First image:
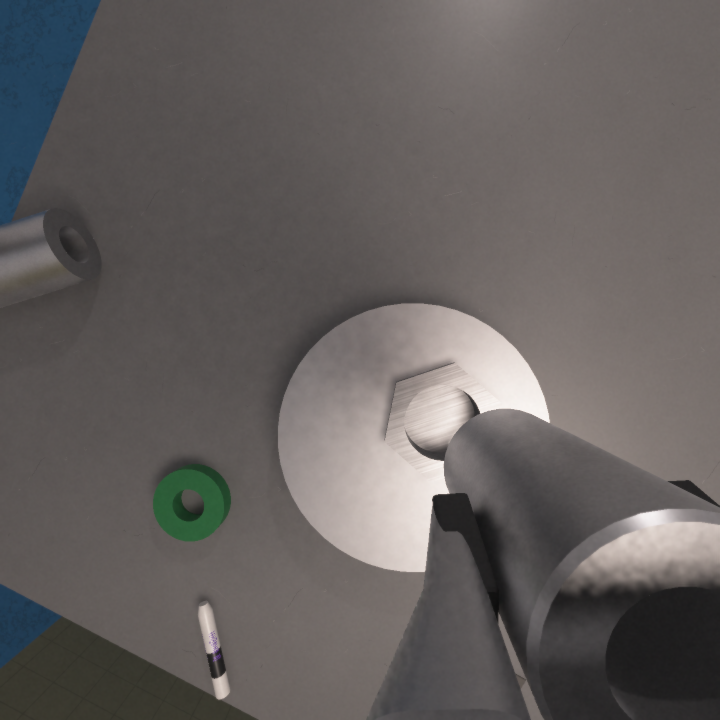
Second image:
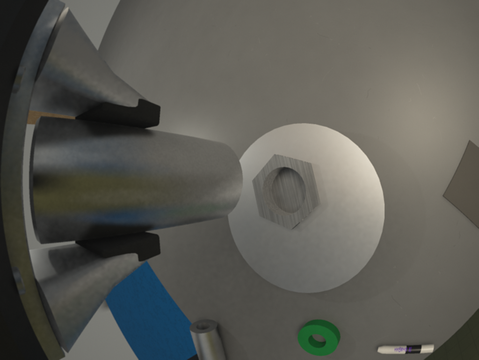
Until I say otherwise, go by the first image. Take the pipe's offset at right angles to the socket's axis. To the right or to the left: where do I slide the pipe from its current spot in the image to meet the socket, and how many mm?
To the left, 8.8 mm

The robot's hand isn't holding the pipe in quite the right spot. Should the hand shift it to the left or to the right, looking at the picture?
It should shift it to the left.

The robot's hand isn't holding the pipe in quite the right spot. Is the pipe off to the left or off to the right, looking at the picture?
It's off to the right.

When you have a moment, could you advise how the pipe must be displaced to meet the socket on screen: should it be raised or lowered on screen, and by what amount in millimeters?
Lowered, 1.0 mm

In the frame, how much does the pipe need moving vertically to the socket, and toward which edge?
1.0 mm, toward the bottom edge

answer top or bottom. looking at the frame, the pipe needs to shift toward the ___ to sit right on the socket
bottom
